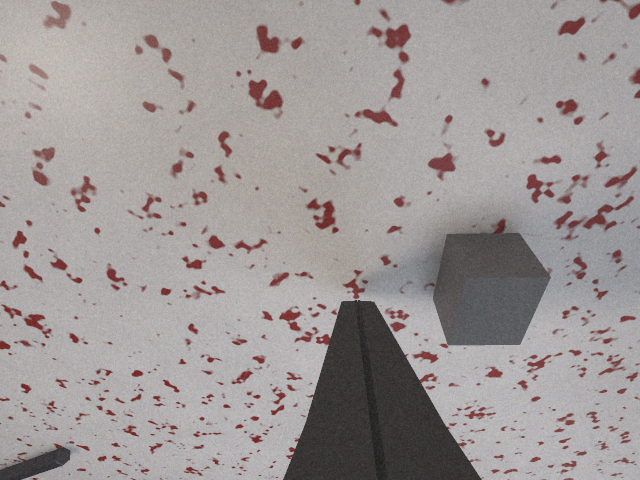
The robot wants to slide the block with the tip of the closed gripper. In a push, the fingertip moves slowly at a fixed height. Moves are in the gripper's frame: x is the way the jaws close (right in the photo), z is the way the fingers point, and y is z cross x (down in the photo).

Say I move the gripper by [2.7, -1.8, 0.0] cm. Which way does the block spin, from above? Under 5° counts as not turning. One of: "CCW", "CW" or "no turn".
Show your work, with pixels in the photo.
The push goes from [356, 307] to [458, 262].
In the photo, it goes mostly right.
The center of mass is at [483, 289]. Projected to the push's height, it's at [481, 285].
The push's line passes above the center of mass.
Pushing right, above the center of mass, turns it clockwise.
Answer: CW
